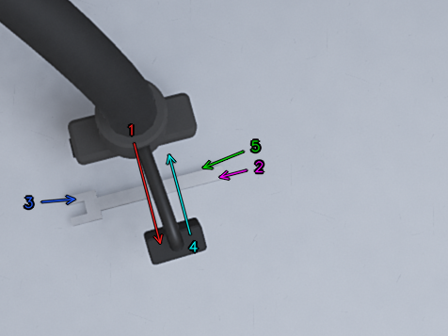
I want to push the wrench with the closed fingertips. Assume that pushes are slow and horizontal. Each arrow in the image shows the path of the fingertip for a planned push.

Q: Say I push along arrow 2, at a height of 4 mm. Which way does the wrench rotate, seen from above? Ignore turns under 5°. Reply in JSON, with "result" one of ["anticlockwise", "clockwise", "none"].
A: {"result": "none"}
